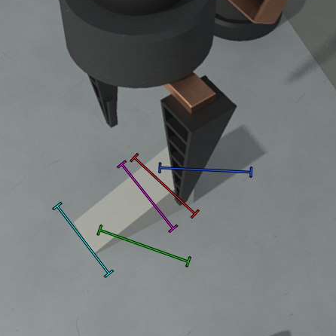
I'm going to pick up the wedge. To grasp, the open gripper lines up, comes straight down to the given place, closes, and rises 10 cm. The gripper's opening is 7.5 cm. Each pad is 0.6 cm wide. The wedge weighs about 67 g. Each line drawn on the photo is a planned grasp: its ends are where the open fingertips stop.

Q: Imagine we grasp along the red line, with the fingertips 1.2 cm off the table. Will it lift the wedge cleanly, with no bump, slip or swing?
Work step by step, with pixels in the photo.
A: Open fingertips: (134, 157) and (195, 213)
Way in: clear.
The fingers overlap it by 2.8 cm from their tips.
Width at the pads: 3.4 cm
Once gripped, the pads press on it about 5° from head-on.
Weight: about 67 g
Center of mass: (148, 196), 1.8 cm horizontally from the middle of where it's gripped
The pads can hold that.
Answer: Yes.
